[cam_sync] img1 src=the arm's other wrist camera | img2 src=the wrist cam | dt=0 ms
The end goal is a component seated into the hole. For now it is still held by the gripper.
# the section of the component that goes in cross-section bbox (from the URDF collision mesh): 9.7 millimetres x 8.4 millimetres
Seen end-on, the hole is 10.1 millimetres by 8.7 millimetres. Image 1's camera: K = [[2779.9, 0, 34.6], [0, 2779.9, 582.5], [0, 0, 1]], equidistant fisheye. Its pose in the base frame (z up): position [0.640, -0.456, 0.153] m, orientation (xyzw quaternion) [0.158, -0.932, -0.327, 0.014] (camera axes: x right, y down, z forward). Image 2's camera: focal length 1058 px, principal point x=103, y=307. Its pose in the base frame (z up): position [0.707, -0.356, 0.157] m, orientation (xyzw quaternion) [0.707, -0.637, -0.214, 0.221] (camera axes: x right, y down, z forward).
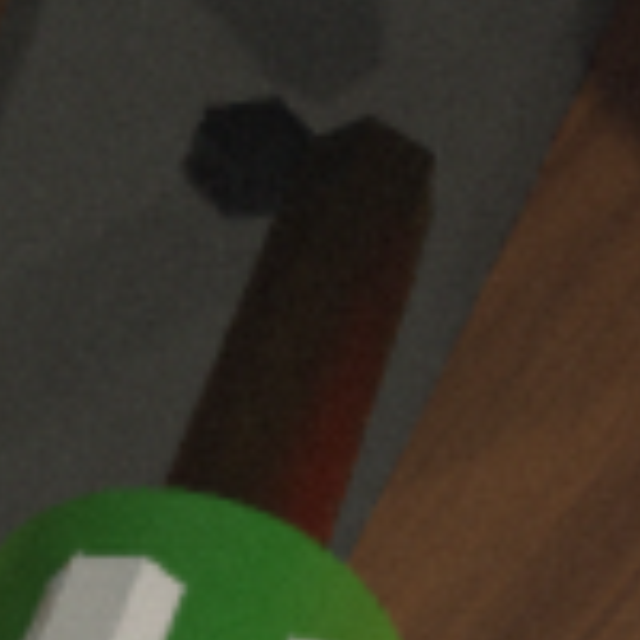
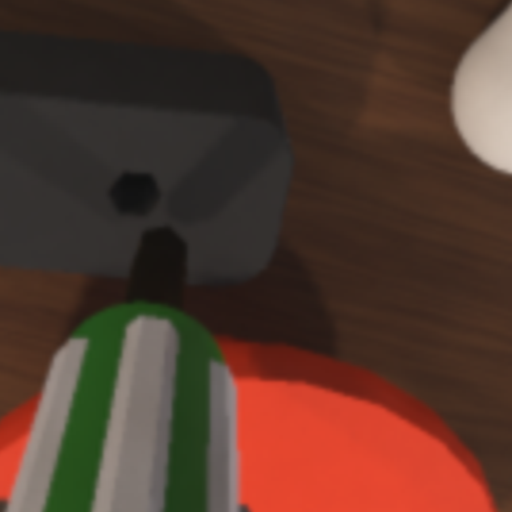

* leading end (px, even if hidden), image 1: x=371, y=174
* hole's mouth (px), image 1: x=253, y=159
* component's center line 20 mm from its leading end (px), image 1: x=309, y=342
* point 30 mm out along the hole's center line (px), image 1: x=247, y=404
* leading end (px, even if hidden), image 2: x=161, y=247
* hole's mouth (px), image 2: x=135, y=194
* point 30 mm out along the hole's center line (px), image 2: x=136, y=288
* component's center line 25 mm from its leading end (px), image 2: x=153, y=304
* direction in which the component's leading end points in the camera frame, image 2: [0.10, -0.41, 0.90]
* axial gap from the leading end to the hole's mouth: 7.2 mm
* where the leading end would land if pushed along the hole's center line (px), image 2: x=160, y=227
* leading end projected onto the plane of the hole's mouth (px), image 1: x=368, y=122

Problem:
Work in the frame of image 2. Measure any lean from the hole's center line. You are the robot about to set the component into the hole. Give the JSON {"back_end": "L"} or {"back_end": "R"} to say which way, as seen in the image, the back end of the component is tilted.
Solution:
{"back_end": "L"}

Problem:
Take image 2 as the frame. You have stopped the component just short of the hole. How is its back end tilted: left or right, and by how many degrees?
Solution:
Left, 4°

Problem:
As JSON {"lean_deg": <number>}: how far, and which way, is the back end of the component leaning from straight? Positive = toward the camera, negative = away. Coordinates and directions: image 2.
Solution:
{"lean_deg": 11}

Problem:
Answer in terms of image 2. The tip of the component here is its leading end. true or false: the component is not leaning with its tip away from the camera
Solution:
false

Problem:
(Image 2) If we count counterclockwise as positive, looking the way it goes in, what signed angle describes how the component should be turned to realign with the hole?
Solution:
-21°

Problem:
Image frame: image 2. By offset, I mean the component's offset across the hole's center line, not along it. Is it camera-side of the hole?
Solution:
No.

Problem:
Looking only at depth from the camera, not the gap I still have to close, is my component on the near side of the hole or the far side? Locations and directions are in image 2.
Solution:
It's on the far side.

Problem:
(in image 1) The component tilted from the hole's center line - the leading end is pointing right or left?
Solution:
right

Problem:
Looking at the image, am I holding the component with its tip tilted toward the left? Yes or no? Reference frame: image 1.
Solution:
No
